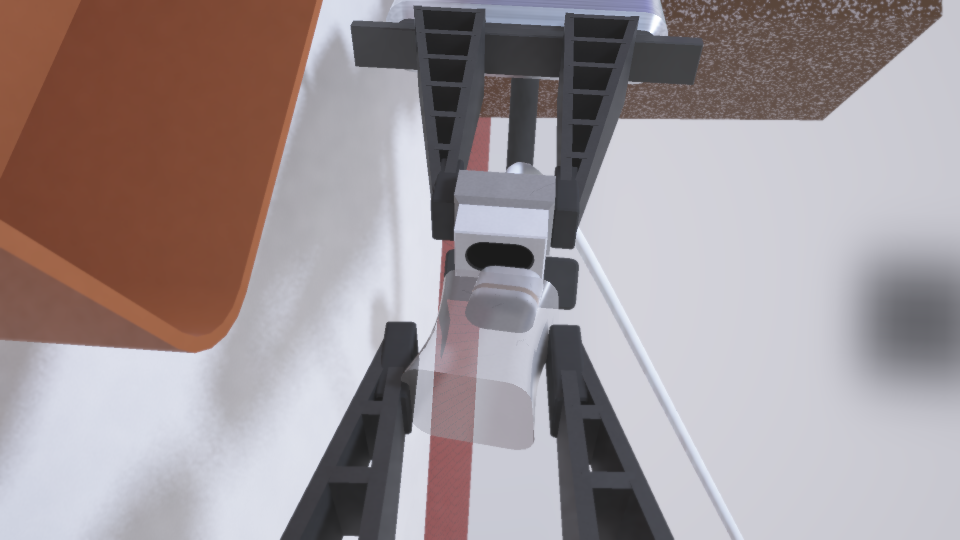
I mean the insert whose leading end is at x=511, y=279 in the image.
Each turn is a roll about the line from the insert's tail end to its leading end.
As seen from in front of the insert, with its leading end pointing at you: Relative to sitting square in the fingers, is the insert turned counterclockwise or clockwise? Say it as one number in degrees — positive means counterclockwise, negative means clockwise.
-6.0

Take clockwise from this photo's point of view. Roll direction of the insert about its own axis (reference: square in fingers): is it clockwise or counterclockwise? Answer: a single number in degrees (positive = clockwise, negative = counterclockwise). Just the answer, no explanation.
-6.0

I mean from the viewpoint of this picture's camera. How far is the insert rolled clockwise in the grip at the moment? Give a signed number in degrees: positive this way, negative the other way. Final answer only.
-6.0
